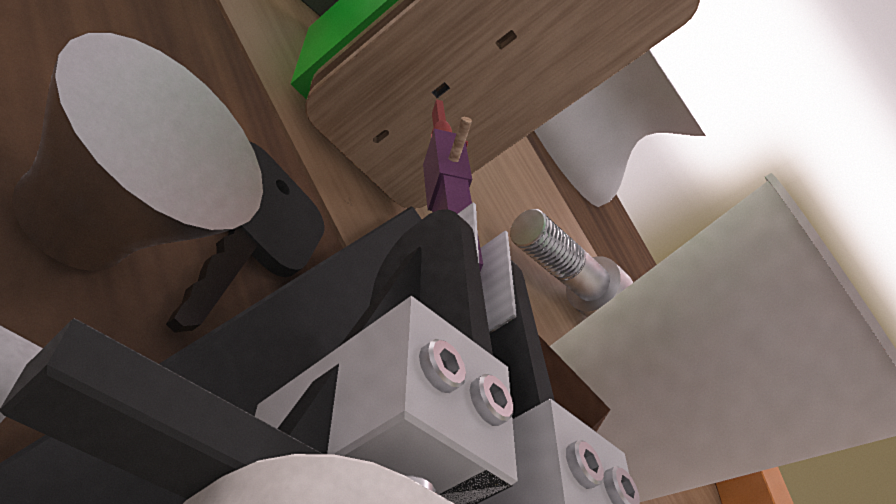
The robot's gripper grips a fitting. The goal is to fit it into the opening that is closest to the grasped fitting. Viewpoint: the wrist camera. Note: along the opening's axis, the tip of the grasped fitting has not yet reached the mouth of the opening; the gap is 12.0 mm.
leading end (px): (437, 106)
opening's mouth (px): (440, 90)
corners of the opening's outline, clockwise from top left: (432, 92), (444, 82), (449, 88), (437, 97)
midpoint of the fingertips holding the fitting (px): (448, 248)
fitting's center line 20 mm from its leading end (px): (442, 147)
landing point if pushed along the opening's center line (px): (436, 84)
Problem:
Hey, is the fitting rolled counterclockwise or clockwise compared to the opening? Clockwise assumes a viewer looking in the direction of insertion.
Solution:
counterclockwise
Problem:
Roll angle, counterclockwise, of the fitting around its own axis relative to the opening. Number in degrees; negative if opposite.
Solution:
34
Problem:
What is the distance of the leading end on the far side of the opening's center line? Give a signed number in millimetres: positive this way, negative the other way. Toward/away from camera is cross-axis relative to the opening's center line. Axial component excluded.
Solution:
-1.5
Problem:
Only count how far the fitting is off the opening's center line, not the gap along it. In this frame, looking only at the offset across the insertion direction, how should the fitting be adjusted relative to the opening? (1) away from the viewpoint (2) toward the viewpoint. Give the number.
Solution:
1
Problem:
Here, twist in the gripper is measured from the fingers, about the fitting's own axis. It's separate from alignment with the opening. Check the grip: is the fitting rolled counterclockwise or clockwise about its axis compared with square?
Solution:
counterclockwise
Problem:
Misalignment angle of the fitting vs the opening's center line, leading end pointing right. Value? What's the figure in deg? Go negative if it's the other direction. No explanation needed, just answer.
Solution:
-3
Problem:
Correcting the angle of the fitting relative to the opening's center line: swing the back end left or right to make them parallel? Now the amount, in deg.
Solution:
3° left
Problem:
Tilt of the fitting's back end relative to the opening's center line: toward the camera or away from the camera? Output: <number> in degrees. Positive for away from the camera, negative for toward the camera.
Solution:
-1
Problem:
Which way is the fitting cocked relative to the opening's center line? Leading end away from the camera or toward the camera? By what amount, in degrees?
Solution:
1° away
